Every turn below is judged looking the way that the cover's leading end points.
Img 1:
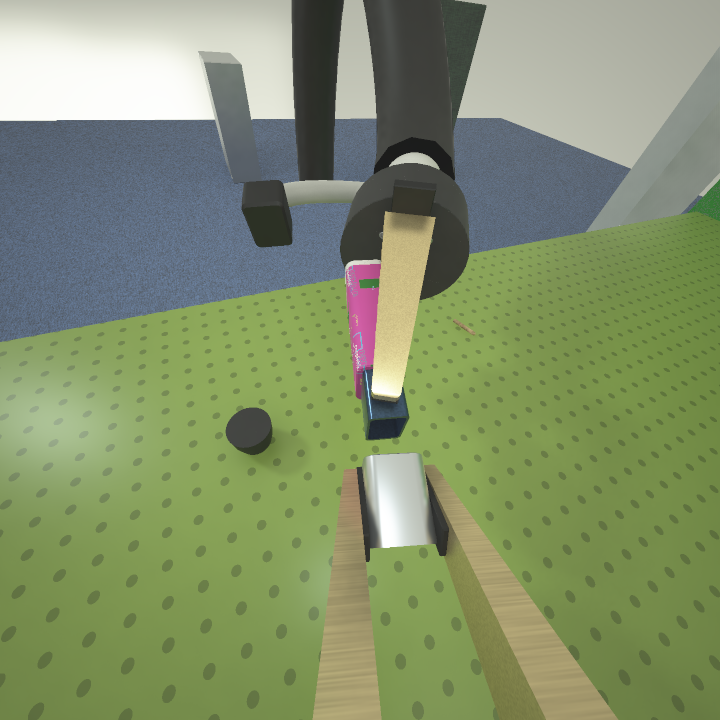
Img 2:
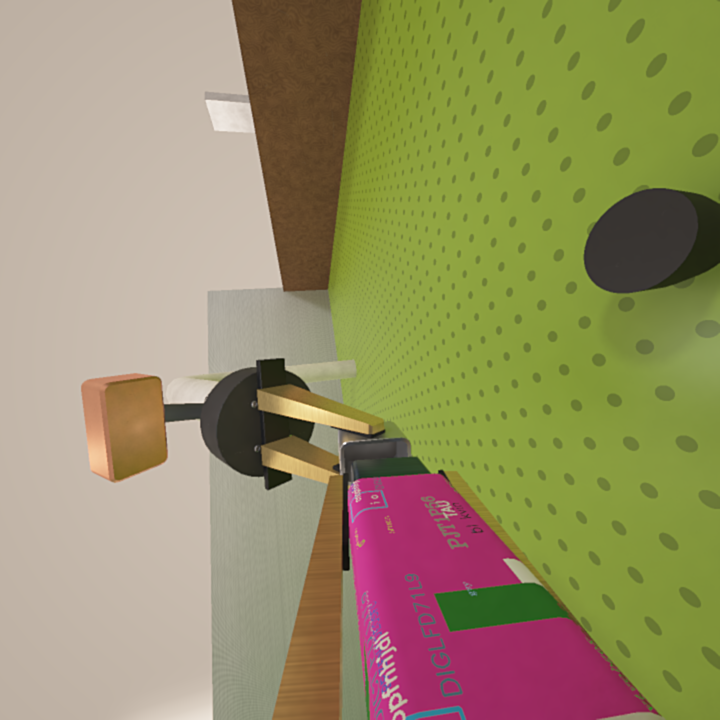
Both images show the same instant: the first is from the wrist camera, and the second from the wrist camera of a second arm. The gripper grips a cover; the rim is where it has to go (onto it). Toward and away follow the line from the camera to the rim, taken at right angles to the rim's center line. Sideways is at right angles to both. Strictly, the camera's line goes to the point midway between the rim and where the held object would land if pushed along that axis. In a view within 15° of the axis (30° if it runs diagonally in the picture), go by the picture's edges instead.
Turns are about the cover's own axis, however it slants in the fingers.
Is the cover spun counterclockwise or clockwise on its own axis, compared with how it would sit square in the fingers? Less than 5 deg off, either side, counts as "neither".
neither
